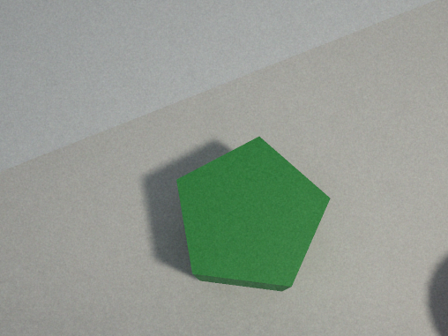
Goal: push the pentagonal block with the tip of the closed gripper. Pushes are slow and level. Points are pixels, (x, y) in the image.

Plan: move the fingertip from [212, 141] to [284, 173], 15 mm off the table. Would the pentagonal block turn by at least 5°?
Yes.
